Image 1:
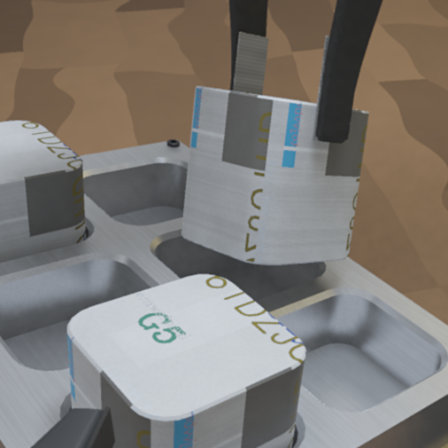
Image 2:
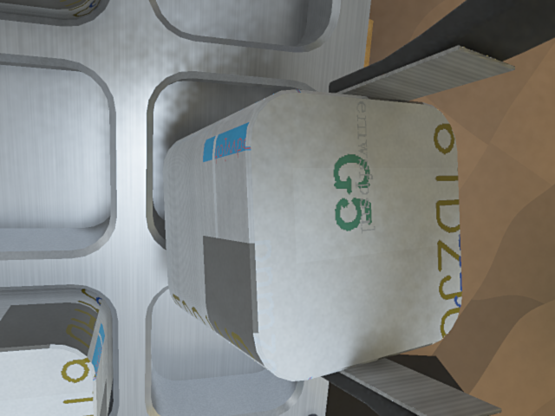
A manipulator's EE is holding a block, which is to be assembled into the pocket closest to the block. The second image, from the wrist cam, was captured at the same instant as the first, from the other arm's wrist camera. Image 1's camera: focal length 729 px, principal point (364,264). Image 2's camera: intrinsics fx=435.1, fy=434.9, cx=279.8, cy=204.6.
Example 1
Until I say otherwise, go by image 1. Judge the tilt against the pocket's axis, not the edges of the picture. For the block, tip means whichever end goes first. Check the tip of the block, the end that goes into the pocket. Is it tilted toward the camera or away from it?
Toward the camera
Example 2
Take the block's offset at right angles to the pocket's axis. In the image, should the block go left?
Yes
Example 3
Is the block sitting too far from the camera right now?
No
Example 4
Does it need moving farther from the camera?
Yes.
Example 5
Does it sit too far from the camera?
No.
